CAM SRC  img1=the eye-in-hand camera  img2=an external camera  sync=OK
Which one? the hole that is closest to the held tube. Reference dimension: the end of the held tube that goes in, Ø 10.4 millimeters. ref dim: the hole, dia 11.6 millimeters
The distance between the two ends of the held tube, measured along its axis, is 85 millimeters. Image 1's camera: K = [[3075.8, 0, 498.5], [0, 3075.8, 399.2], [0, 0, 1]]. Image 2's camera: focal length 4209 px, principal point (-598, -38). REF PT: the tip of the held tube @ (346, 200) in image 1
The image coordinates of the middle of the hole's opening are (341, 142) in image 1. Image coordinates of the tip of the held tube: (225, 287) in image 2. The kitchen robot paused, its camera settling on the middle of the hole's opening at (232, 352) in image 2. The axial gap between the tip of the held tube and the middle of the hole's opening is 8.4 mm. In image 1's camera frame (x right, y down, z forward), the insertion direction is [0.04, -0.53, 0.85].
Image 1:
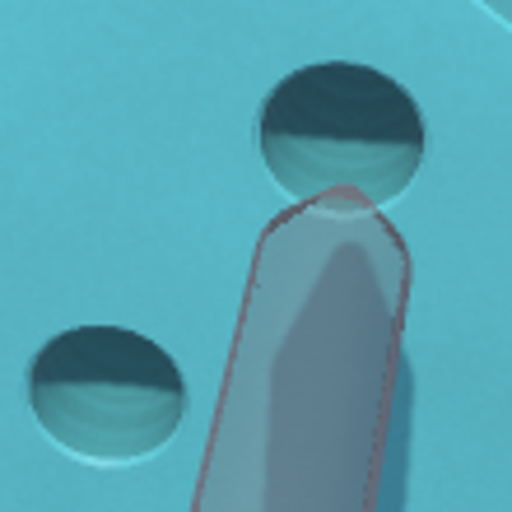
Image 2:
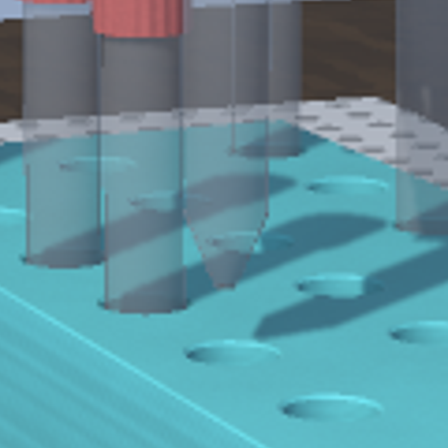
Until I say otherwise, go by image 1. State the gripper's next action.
Move the held tube 1 mm to the left. Then push it straight in.
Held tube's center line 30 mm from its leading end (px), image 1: (297, 438)
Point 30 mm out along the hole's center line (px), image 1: (301, 365)
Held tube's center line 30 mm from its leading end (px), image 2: (227, 54)
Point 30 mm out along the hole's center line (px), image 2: (232, 120)
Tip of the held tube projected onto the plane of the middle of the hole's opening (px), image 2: (225, 351)
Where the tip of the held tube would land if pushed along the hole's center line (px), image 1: (355, 142)

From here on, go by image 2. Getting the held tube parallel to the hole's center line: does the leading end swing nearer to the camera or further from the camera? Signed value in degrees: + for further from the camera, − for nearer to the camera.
-1
